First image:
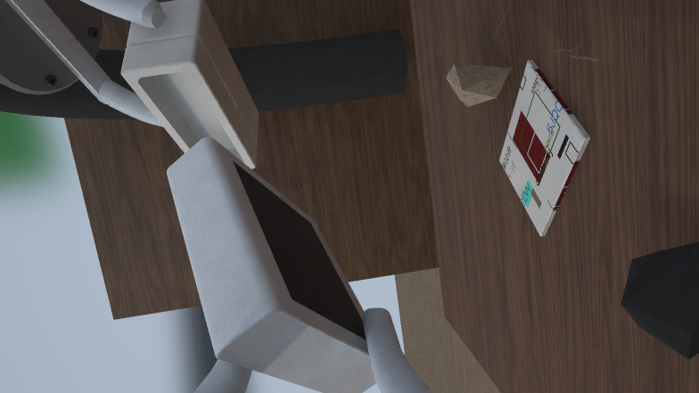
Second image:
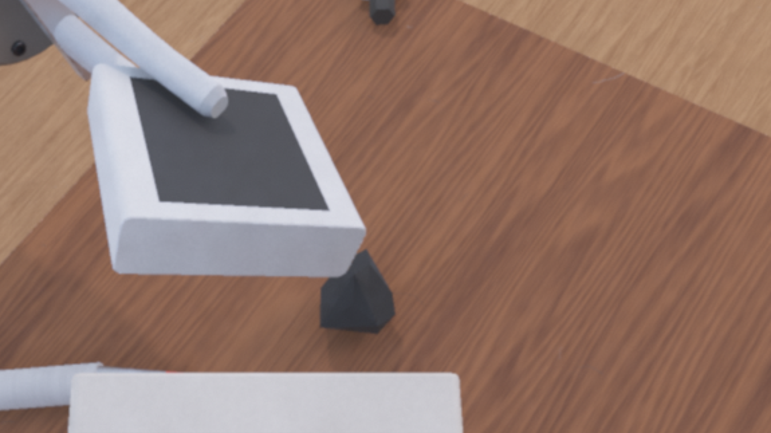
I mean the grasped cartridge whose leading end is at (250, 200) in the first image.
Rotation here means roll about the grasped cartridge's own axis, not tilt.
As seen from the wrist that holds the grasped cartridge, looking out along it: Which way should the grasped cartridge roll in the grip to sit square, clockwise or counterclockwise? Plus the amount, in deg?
34° clockwise

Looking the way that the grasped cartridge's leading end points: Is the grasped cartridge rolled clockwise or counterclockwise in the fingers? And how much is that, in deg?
34° counterclockwise

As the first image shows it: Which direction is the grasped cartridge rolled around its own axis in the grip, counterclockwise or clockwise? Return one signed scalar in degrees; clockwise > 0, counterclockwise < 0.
-34

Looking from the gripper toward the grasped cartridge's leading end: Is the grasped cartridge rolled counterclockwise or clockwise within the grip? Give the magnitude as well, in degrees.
34° counterclockwise
